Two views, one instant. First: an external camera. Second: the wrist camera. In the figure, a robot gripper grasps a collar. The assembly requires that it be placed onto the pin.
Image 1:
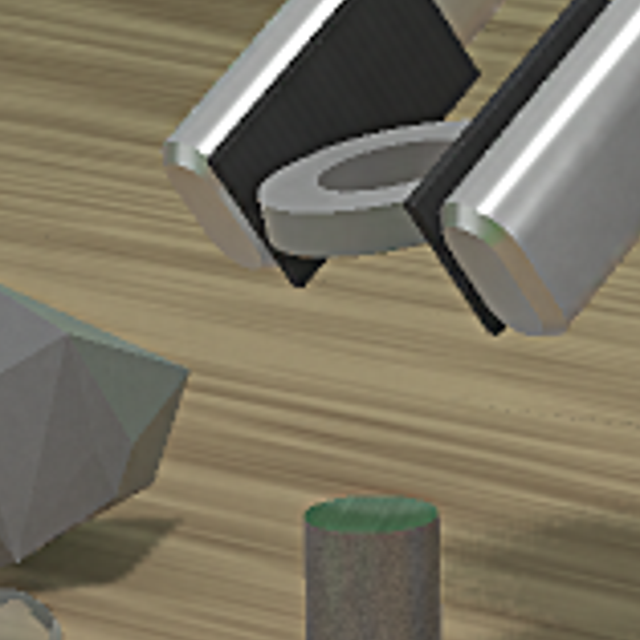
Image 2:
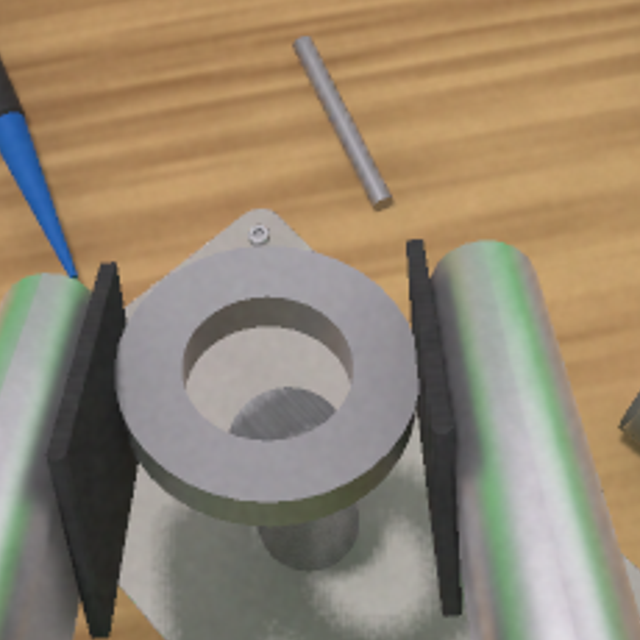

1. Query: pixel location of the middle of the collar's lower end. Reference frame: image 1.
[404, 210]
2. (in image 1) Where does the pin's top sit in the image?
[371, 514]
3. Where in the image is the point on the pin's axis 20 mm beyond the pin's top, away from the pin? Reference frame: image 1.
[366, 354]
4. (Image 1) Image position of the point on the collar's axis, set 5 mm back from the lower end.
[394, 171]
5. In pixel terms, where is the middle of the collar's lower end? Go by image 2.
[268, 395]
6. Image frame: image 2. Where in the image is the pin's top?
[287, 442]
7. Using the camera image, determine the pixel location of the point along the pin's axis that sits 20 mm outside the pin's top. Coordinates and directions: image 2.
[272, 388]
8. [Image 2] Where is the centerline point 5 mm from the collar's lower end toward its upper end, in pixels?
[267, 370]
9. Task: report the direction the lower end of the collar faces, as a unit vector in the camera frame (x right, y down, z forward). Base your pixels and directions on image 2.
[-0.09, 0.65, 0.76]
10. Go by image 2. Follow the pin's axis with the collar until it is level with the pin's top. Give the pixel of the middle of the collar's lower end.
[295, 493]
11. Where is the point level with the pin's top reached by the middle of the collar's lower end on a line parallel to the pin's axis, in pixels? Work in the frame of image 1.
[411, 500]
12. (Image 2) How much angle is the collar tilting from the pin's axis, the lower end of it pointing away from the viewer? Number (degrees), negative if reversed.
-9
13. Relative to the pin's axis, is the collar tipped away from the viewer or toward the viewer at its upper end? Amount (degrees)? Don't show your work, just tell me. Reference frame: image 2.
9° away
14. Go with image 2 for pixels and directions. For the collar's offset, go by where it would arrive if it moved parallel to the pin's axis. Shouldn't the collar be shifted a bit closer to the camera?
No
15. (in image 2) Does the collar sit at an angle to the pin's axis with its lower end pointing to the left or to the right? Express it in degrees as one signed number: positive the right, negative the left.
-7
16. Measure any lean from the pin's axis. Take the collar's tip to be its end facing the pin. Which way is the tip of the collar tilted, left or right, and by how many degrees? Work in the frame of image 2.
Left, 7 degrees
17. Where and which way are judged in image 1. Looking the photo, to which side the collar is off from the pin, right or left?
Right
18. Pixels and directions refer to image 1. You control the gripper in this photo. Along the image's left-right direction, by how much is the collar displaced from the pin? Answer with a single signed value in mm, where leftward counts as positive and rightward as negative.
-4.9 mm
